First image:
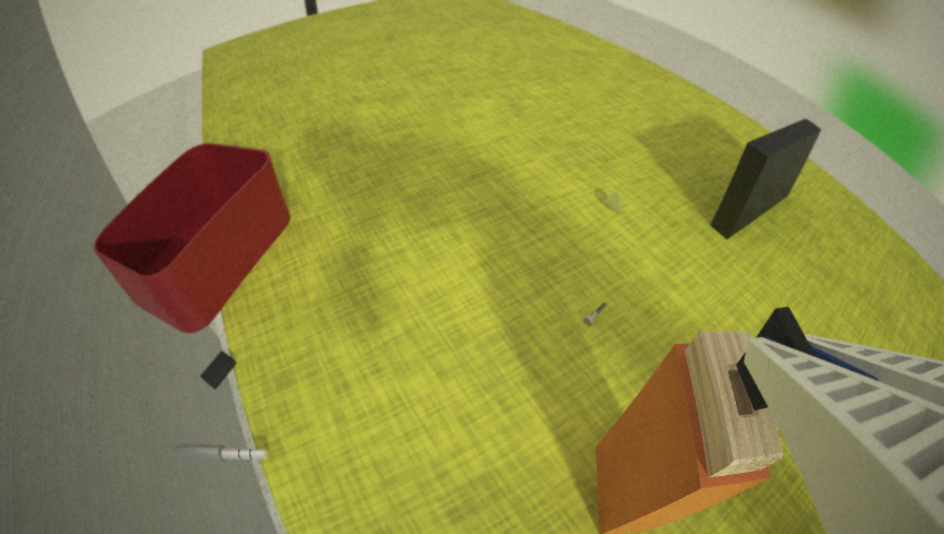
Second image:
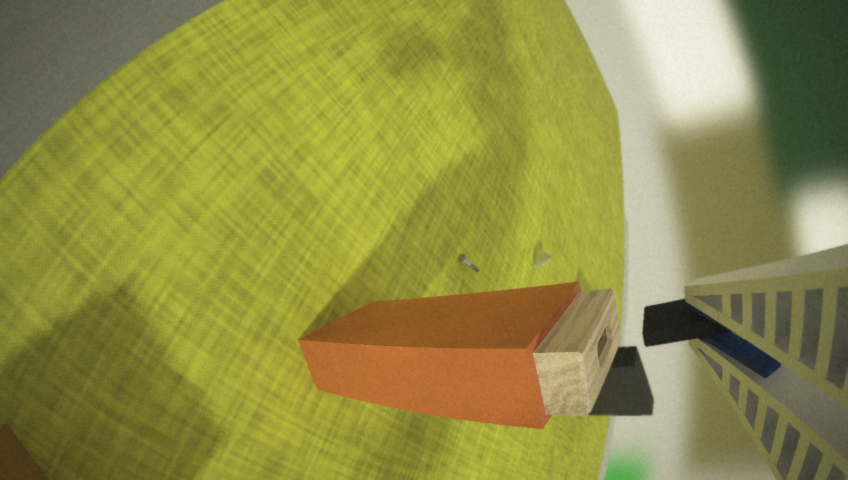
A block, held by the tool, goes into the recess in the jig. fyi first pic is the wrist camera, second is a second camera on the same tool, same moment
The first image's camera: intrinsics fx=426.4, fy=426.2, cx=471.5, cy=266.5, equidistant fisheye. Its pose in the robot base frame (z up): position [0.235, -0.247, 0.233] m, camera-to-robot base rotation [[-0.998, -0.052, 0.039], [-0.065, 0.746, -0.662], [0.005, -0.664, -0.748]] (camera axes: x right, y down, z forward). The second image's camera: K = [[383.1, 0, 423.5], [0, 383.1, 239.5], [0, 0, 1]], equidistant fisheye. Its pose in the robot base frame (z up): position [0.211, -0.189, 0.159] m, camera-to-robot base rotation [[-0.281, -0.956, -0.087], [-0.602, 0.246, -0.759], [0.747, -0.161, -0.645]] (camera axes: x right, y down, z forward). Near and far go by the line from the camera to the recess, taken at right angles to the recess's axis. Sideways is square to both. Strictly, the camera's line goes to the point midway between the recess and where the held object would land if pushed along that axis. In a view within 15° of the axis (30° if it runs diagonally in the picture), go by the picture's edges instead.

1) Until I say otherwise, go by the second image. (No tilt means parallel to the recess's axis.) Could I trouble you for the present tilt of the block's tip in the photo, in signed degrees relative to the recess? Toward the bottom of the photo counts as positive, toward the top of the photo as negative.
+4°

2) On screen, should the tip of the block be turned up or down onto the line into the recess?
up

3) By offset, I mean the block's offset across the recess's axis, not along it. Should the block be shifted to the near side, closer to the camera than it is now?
No

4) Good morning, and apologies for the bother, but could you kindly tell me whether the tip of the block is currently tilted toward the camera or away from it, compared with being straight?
Toward

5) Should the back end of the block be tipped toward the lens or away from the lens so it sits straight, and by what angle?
Toward the lens, 2°

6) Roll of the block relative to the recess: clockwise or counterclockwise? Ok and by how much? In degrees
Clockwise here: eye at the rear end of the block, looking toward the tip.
5 deg counterclockwise
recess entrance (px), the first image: (742, 389)
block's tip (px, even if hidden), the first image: (750, 386)
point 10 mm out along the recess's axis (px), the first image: (759, 373)
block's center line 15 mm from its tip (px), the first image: (777, 354)
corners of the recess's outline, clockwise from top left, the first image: (729, 367), (744, 367), (755, 411), (741, 413)
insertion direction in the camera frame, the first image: [0.00, 0.66, 0.75]
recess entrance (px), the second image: (605, 343)
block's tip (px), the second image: (644, 326)
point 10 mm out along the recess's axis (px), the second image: (636, 341)
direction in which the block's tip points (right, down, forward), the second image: [-0.77, 0.22, 0.60]
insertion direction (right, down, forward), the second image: [-0.75, 0.16, 0.65]
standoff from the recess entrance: 14 mm
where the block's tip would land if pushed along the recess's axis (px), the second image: (597, 329)
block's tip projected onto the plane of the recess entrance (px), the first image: (726, 408)

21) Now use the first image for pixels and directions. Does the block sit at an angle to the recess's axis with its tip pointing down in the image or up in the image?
down
